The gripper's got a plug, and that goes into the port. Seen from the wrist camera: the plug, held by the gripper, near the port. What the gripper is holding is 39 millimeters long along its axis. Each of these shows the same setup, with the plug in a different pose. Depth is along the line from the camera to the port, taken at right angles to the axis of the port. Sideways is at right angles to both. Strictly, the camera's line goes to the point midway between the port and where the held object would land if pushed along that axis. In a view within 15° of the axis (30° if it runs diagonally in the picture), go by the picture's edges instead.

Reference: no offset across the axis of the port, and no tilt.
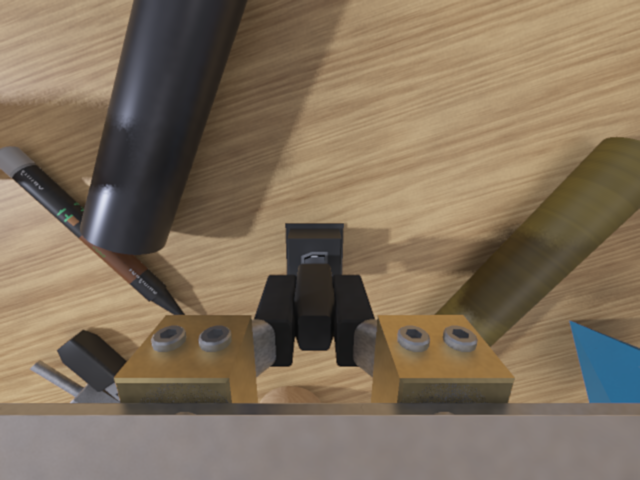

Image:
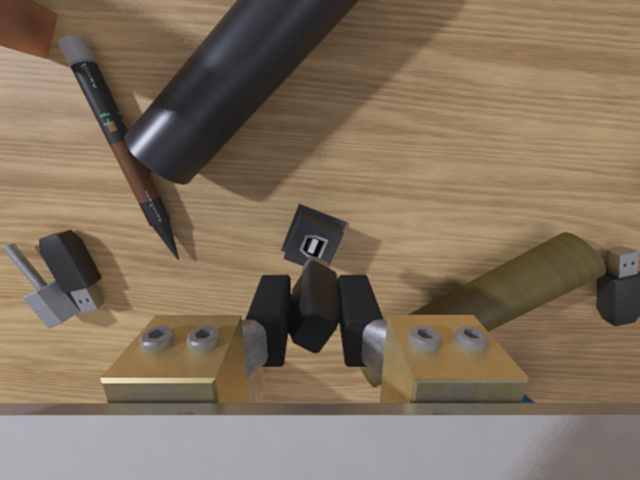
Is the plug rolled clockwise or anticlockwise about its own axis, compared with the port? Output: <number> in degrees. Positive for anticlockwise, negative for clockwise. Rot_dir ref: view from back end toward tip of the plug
-9

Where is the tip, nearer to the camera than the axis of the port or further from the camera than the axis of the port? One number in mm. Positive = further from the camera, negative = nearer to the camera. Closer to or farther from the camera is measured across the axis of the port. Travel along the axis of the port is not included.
+1

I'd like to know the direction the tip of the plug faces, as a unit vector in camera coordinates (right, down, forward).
[0.00, -0.31, 0.95]

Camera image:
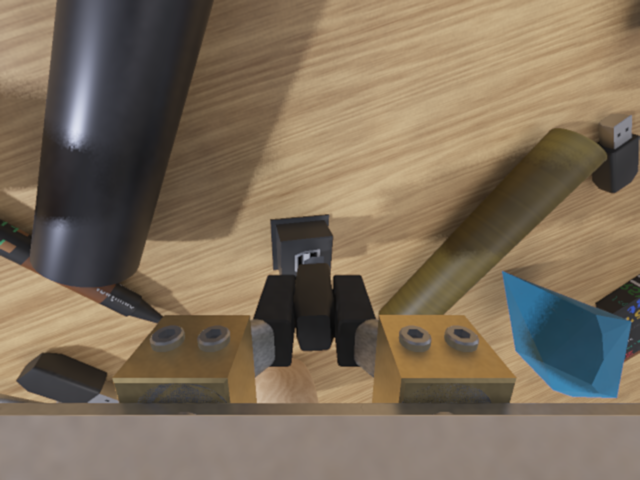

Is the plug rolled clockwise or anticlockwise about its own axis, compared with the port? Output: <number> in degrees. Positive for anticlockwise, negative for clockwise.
+3

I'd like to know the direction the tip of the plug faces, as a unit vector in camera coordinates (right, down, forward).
[0.00, -0.31, 0.95]

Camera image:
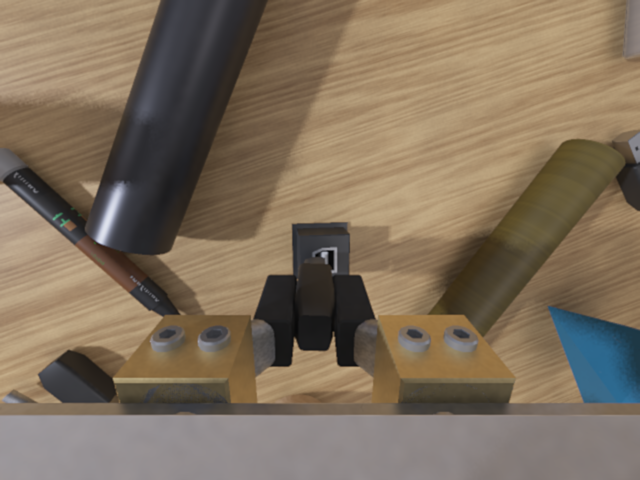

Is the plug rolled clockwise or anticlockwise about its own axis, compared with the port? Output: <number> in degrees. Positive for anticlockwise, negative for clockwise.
-2

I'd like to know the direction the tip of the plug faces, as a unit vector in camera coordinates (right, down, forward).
[0.00, -0.31, 0.95]

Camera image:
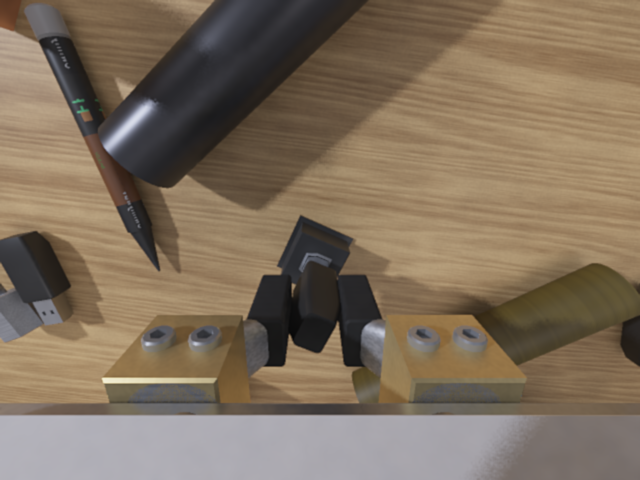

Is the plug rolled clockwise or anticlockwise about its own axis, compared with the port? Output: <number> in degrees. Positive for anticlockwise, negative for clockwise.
0

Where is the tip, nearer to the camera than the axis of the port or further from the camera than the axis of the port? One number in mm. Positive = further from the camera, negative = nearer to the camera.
0

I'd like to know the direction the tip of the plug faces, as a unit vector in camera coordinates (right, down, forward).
[0.00, -0.31, 0.95]

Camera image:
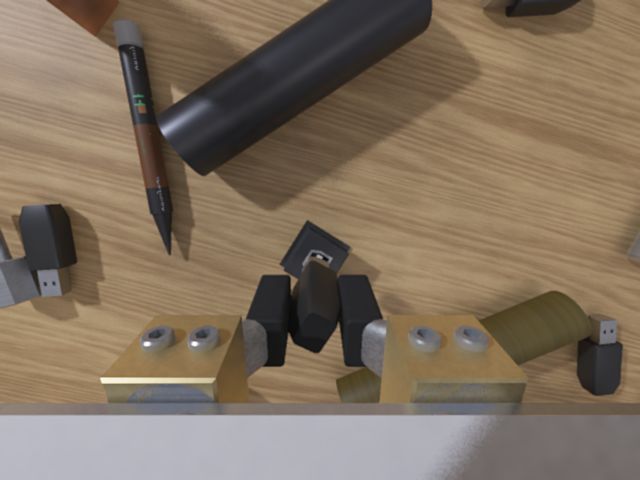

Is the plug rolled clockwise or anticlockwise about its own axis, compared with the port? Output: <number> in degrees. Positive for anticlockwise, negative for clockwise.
+3

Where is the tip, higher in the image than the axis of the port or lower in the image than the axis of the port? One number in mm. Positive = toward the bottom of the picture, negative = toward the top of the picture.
-2

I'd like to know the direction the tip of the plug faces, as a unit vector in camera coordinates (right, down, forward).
[0.00, -0.31, 0.95]

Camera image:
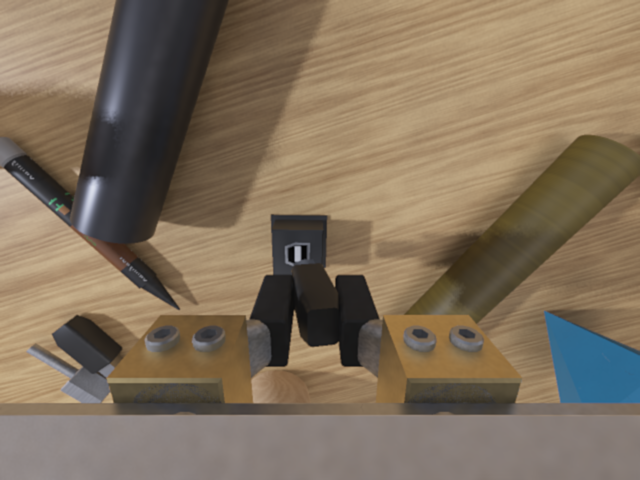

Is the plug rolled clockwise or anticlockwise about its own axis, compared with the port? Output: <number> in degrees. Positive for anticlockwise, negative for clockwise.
+1

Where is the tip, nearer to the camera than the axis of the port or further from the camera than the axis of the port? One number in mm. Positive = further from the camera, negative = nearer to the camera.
+2

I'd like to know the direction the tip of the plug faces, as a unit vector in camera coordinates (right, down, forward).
[-0.16, -0.24, 0.96]
